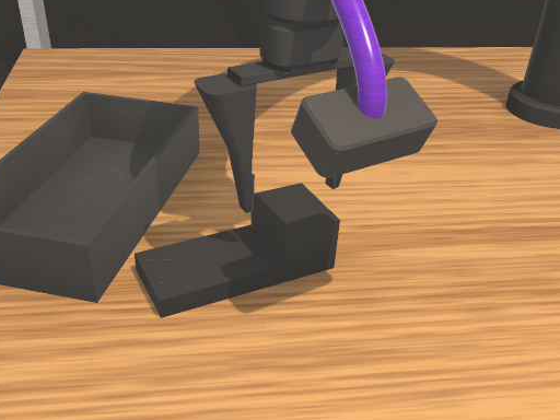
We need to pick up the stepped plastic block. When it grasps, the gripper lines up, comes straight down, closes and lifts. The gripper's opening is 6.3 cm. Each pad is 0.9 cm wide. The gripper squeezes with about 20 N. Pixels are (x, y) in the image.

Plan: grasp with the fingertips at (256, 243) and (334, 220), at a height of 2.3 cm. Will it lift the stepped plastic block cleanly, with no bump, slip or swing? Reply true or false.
true
